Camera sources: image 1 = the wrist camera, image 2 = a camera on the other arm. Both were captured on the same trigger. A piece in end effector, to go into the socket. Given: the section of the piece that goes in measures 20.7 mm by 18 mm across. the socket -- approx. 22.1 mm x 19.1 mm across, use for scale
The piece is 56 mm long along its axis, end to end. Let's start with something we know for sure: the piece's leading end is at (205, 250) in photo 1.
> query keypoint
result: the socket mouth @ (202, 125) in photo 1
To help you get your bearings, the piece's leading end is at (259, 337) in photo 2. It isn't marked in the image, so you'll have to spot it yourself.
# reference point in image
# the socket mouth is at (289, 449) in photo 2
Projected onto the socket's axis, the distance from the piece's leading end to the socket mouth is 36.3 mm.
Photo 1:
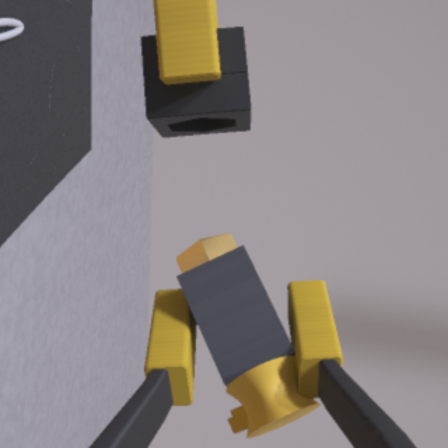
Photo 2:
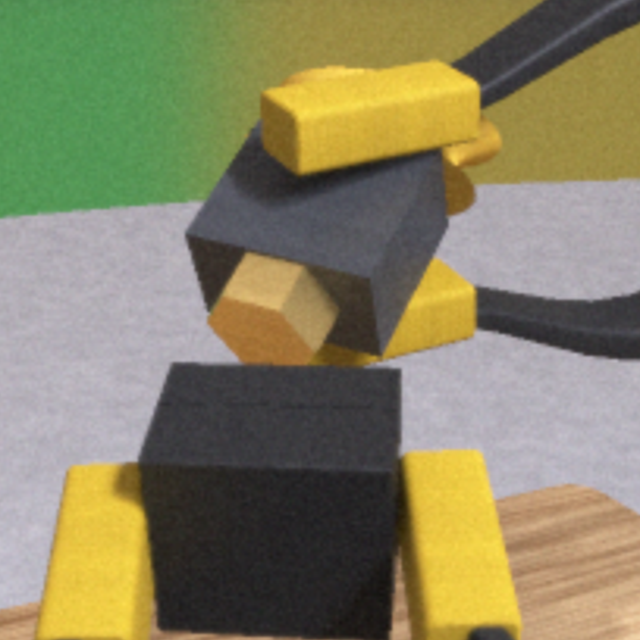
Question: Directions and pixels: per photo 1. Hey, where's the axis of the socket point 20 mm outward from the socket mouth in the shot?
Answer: (208, 193)
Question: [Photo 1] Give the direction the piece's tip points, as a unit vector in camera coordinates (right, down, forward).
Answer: [-0.38, -0.88, 0.28]
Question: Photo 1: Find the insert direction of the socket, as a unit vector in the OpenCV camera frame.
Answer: [-0.07, -0.99, -0.11]
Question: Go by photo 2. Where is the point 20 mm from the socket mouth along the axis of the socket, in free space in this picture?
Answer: (303, 376)
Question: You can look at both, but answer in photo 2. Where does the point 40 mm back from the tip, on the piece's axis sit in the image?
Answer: (353, 175)
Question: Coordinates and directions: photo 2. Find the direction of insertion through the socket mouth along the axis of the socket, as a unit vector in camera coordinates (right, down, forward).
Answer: [-0.20, 0.60, -0.78]
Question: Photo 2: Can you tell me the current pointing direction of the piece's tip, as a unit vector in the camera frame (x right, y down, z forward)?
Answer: [-0.47, 0.79, -0.39]
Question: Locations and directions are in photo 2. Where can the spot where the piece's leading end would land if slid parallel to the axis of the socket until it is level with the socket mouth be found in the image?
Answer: (227, 463)
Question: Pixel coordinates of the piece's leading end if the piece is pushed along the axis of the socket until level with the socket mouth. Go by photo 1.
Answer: (196, 131)
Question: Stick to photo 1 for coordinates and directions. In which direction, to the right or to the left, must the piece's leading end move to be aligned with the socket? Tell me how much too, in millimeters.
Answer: right, 2.1 mm
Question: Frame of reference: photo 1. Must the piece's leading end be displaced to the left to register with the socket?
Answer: no
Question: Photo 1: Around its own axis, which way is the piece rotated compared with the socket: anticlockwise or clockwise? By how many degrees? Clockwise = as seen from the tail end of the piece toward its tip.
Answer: 0°
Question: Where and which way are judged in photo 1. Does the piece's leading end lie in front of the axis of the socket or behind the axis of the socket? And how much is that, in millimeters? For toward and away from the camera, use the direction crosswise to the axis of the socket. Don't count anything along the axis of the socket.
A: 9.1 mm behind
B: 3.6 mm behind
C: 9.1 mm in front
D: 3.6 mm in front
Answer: A
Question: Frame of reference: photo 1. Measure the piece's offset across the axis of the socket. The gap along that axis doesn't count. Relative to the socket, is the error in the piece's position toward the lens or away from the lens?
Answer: Away from the lens
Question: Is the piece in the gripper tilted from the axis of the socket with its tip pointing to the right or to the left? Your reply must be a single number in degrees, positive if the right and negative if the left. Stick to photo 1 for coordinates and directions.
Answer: -20
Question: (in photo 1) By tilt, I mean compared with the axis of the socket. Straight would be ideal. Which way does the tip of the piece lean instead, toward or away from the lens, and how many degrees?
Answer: Away from the lens, 22°
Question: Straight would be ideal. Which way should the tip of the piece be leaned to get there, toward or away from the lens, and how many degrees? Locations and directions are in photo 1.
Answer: Toward the lens, 22°
